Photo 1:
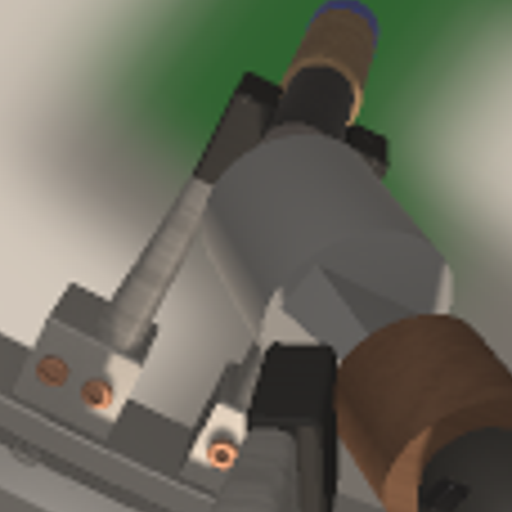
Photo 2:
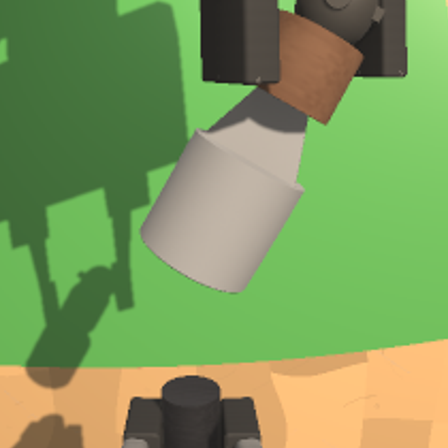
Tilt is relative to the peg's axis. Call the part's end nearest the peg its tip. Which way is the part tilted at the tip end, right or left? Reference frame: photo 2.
Left
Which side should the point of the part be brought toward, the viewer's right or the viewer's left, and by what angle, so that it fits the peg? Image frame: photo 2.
The viewer's right, 30°
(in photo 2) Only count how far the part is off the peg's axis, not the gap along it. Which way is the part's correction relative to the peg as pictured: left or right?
Left
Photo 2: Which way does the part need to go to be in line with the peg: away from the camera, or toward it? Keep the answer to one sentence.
It needs to go toward the camera.
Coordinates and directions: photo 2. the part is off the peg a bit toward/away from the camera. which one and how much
away, 3.8 mm
